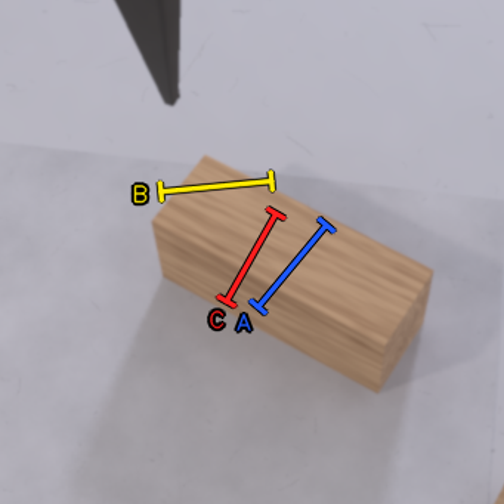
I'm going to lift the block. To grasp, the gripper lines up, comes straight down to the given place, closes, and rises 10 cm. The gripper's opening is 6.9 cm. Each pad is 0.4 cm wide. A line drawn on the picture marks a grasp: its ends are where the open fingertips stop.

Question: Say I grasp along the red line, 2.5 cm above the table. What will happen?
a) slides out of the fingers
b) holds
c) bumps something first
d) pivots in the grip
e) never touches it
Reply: b
